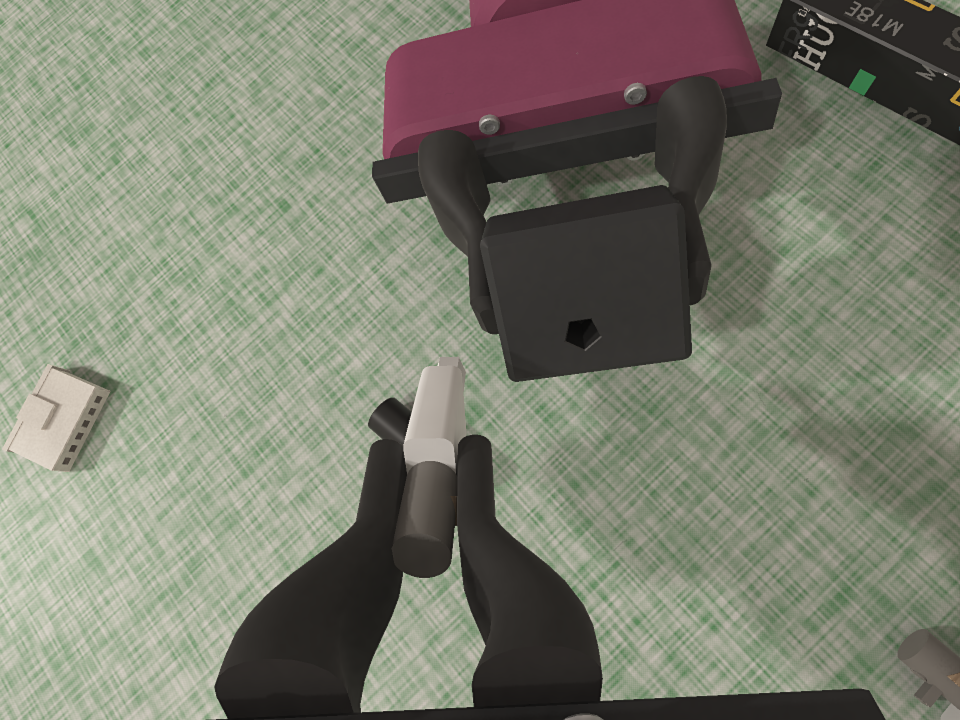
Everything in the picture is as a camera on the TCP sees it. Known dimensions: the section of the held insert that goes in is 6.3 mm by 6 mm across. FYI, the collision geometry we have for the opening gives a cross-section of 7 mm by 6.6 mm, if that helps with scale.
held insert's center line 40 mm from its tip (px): x=427, y=513
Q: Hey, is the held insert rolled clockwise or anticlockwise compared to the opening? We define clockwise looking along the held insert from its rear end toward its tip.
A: clockwise
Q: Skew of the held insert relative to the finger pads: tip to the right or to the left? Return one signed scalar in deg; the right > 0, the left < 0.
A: 4
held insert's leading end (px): x=450, y=367
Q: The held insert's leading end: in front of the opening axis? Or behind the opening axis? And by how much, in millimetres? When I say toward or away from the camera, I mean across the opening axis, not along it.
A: behind, 9.0 mm
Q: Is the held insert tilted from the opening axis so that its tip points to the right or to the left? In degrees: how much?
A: left, 3°
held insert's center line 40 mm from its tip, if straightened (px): x=414, y=498
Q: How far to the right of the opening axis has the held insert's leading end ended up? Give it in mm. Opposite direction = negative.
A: -26.0
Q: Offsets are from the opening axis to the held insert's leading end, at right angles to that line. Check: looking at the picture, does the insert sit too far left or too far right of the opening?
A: Too far left
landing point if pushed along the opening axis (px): x=451, y=361
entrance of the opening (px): x=582, y=334
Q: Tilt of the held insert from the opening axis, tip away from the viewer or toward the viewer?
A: toward
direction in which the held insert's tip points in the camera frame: [0.04, -0.54, 0.84]
